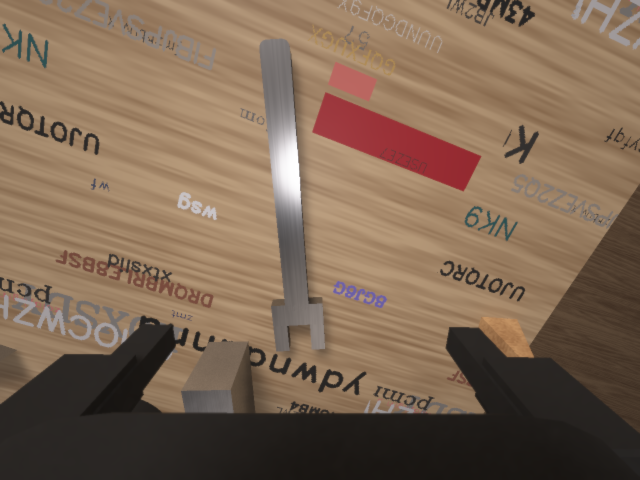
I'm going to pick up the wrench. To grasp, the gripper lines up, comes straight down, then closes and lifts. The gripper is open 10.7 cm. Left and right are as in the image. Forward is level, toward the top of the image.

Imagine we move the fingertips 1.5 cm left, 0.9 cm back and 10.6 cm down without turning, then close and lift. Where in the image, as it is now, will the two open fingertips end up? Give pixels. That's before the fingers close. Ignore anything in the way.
(225, 259) and (363, 261)

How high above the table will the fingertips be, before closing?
0.5 cm

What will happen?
It's held firmly, and lifts cleanly.

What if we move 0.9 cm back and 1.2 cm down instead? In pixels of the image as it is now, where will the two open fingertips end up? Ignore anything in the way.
(192, 333) and (431, 335)

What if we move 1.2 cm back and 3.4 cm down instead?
(211, 312) and (413, 315)

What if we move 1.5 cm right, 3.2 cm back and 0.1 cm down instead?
(224, 393) and (468, 394)

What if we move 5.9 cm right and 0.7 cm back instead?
(326, 345) and (585, 348)

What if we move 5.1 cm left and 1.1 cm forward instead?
(37, 309) and (319, 312)

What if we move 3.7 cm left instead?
(82, 333) and (354, 336)

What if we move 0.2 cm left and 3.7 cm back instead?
(185, 406) and (431, 407)

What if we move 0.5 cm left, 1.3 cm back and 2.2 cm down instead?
(191, 327) and (411, 330)
